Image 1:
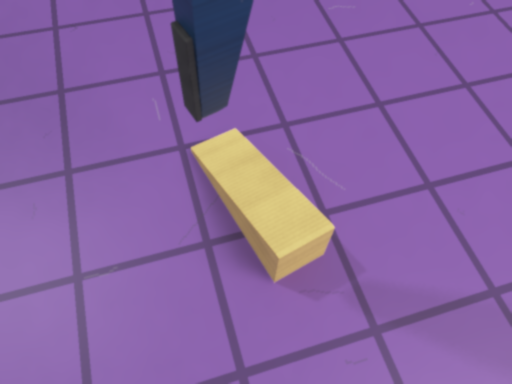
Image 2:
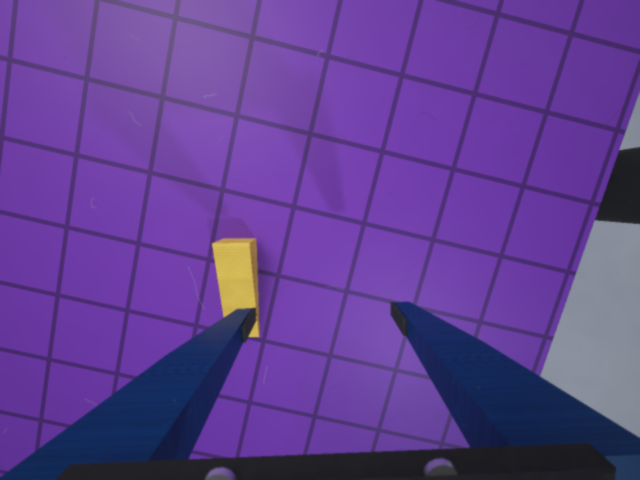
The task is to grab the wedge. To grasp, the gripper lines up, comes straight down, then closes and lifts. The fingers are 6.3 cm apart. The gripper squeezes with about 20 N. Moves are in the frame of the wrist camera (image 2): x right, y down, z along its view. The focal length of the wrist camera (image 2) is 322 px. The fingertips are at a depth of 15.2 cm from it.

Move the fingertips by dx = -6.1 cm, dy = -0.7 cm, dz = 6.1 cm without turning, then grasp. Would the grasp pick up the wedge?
Yes

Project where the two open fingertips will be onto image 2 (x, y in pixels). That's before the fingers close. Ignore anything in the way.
(182, 281) and (278, 277)

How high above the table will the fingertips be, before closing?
1.2 cm

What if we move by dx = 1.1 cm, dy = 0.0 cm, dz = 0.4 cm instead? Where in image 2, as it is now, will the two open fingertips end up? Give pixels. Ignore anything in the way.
(280, 311) and (410, 306)

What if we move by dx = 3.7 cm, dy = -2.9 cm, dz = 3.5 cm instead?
(332, 250) and (441, 245)

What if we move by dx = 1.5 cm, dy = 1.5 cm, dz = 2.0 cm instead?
(292, 333) and (411, 328)

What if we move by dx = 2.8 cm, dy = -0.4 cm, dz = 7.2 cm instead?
(317, 284) and (408, 280)

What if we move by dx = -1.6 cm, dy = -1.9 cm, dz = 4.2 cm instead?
(242, 266) and (347, 262)

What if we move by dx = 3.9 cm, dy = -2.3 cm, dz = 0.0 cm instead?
(339, 263) and (473, 258)

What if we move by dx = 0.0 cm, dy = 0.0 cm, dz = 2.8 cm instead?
(266, 302) and (379, 297)

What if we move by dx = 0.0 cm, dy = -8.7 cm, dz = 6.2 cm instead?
(275, 160) and (369, 156)
